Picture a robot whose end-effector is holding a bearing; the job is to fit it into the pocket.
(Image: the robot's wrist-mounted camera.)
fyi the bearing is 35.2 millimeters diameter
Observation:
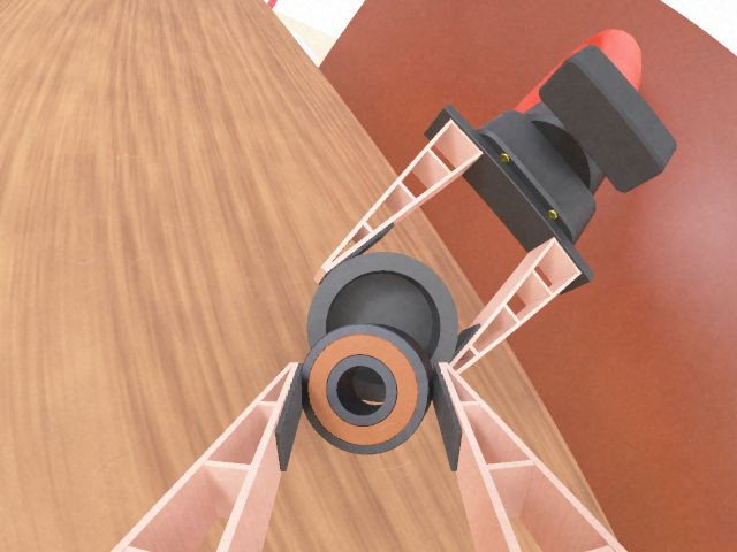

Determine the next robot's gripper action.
Tilt the bearing's tail end 15 deg right and 4 deg down in the image, pivoting on its leading end. Shift the bearing 3 mm right and 16 mm up in the image. Then push it straight in.
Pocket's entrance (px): (383, 328)
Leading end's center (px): (374, 383)
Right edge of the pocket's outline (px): (440, 327)
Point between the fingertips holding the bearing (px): (368, 381)
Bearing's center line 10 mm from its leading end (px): (366, 388)
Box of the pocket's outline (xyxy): [325, 270, 440, 384]
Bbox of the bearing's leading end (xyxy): [319, 324, 434, 439]
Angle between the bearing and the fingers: 25 deg

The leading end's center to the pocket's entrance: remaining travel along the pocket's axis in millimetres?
Can't tell exactly when looking along the axis: probably 0 to 13 mm. A side view would settle it.
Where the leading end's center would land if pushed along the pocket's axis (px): (374, 378)
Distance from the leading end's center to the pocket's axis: 16 mm
